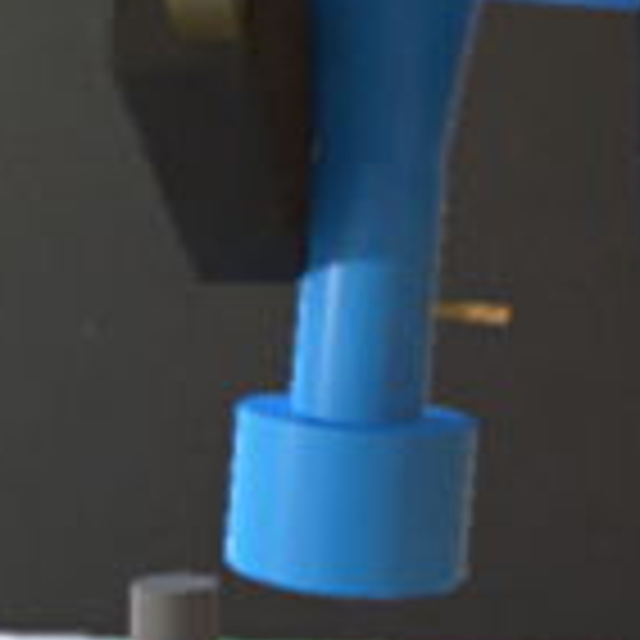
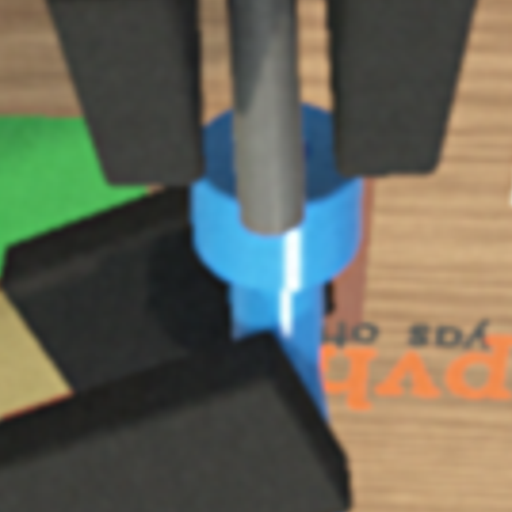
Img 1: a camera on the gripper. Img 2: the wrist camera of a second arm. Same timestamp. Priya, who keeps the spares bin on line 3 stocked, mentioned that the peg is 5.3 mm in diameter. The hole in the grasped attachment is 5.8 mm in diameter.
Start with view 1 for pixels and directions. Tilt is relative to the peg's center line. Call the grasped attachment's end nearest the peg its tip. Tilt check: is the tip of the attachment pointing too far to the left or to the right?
left
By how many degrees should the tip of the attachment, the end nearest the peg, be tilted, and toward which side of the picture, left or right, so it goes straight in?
5° to the right
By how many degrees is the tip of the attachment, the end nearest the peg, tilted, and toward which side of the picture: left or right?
5° to the left
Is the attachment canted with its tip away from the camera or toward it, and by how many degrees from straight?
Tip away from the camera, 2°
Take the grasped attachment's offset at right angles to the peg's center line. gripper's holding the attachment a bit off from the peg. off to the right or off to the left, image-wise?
to the right
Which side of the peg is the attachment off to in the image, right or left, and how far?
Right, 10 mm
